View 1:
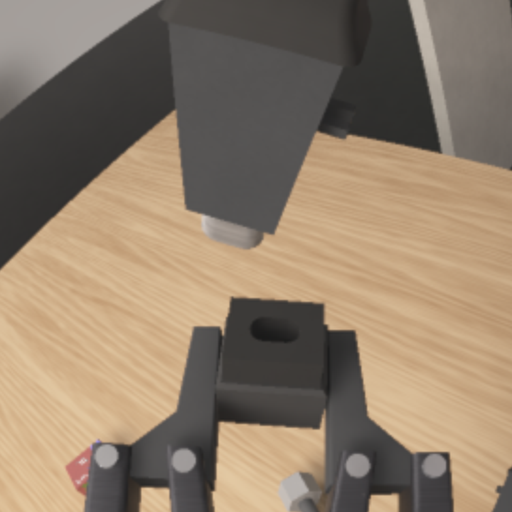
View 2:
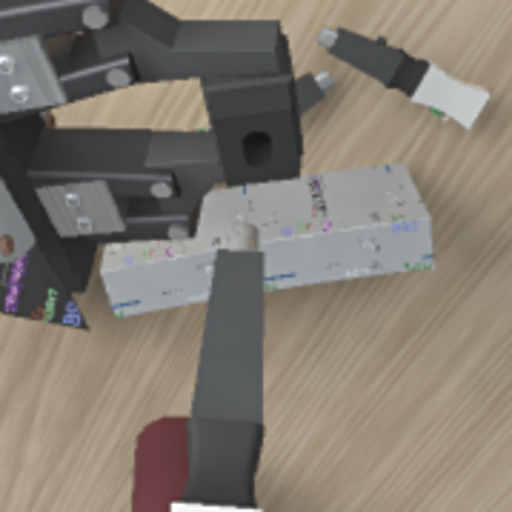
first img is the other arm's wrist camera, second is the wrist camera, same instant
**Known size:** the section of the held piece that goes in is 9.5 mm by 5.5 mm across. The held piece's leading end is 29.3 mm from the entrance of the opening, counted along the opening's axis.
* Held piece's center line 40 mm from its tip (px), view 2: [223, 456]
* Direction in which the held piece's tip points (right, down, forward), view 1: [-0.15, 0.44, 0.89]
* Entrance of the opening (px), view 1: [275, 329]
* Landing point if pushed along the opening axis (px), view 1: [237, 343]
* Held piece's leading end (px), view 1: [232, 231]
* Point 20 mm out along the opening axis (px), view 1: [278, 257]

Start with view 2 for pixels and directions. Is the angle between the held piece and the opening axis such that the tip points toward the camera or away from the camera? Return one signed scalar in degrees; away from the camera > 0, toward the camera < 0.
-8

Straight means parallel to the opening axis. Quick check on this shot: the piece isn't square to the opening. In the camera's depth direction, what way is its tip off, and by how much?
Toward the camera, 8°

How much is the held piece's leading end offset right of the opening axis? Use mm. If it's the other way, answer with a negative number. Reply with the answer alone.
-4

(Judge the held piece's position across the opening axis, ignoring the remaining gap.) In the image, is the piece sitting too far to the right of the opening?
No

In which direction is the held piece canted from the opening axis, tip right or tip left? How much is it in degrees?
Right, 8 deg

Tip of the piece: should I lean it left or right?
Left.
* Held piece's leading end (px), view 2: [242, 236]

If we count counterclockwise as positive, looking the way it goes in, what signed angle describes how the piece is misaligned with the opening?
-10°

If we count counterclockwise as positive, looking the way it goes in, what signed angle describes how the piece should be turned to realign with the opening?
10°
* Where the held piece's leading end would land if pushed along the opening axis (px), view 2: [232, 126]

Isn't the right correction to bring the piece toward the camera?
No

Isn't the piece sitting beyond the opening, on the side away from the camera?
No
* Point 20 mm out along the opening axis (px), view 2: [266, 221]
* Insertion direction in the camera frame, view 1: [-0.02, 0.58, 0.81]
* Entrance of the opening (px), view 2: [258, 149]
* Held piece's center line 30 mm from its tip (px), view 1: [258, 72]
